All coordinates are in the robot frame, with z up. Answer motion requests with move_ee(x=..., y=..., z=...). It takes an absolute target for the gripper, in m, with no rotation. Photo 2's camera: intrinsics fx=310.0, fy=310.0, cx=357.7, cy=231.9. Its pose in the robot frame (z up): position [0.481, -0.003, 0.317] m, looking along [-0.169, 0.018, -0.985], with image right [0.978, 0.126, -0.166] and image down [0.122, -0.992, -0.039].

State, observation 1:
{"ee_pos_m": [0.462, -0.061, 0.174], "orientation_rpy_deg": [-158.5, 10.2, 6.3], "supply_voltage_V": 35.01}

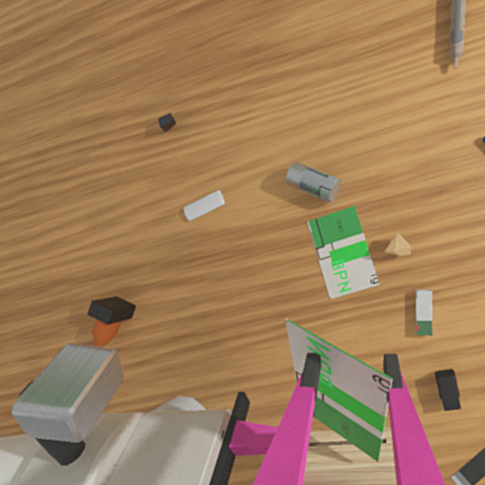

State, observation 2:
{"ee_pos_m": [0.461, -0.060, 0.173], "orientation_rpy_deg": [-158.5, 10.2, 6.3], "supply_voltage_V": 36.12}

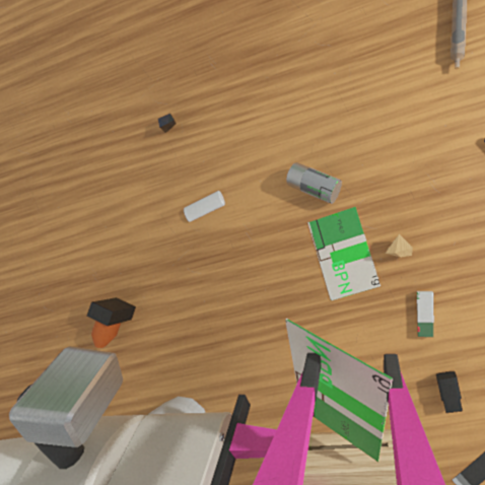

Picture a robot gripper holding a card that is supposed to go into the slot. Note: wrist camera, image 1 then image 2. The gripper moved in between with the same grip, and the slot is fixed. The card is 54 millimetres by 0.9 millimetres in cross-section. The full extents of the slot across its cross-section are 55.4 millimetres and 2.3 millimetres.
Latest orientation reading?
[-158.5, 10.2, 6.3]
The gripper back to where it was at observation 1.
move_ee(x=0.462, y=-0.061, z=0.174)
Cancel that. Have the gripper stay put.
move_ee(x=0.461, y=-0.060, z=0.173)
